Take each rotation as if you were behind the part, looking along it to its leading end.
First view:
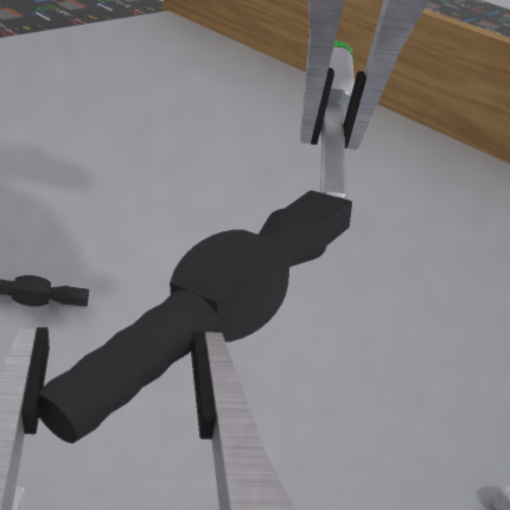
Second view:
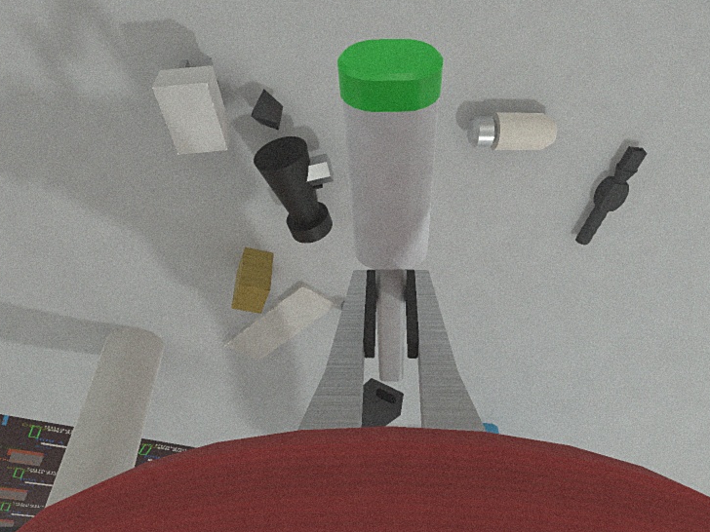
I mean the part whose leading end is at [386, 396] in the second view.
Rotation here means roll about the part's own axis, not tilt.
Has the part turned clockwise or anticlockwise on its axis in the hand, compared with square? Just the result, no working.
Anticlockwise
